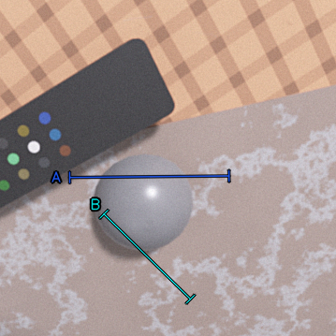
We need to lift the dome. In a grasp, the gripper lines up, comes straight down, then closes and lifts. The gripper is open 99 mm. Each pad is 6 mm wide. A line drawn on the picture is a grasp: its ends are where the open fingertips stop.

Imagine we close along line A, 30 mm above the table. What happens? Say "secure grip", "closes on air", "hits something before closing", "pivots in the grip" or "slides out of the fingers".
closes on air
